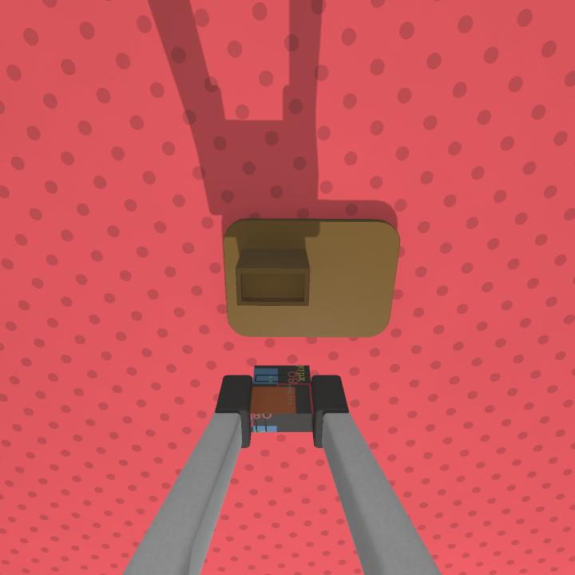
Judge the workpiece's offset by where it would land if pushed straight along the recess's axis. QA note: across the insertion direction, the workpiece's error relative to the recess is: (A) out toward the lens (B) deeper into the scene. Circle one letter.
B

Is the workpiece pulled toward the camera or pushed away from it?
pushed

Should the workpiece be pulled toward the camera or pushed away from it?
pulled

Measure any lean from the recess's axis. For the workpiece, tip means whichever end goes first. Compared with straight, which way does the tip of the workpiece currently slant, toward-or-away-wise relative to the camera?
Toward the camera

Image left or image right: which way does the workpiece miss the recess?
Image right

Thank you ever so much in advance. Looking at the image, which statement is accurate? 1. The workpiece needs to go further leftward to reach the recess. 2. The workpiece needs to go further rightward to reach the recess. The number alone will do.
1

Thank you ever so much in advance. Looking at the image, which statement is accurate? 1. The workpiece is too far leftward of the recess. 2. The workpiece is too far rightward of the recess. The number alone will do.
2
